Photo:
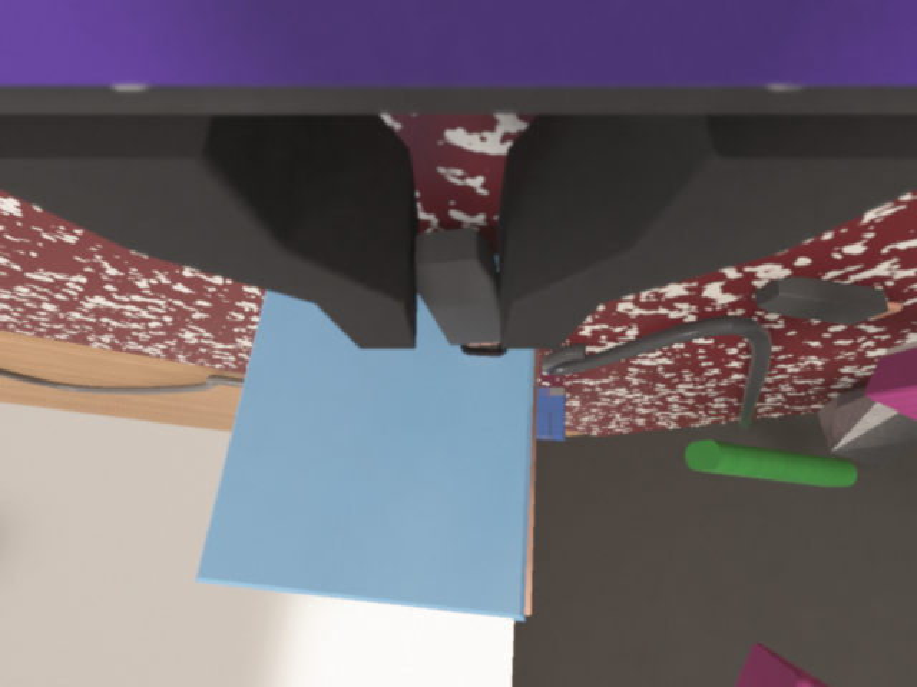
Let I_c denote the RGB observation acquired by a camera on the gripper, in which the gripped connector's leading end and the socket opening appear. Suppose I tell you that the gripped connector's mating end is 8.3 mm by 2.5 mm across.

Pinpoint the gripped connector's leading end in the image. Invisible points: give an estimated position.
[482, 340]

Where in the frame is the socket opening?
[484, 345]

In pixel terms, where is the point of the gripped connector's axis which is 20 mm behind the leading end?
[467, 302]

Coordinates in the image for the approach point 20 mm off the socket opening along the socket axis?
[480, 310]

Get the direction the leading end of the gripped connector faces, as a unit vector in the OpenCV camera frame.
[0.18, 0.33, 0.93]

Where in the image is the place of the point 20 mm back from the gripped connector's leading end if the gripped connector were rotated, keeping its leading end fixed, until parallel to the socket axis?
[479, 302]

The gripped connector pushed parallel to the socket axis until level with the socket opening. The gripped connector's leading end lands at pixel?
[483, 345]

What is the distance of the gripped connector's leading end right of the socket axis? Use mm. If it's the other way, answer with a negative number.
0

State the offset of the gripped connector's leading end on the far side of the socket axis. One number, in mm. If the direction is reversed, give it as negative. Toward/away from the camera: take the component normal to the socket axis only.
0

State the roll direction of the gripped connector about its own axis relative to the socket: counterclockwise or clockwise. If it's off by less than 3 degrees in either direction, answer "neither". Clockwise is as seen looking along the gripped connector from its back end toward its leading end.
Counterclockwise

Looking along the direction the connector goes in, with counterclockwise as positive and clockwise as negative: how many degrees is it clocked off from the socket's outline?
5.0°

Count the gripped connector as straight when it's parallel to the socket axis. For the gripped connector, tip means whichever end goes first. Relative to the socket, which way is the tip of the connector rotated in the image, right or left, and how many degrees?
Right, 5.7 degrees

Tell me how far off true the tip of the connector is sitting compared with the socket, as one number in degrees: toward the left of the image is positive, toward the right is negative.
-5.7°

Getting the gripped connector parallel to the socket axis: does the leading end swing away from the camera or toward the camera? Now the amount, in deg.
0.7 degrees away

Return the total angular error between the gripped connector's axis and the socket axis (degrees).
5.8
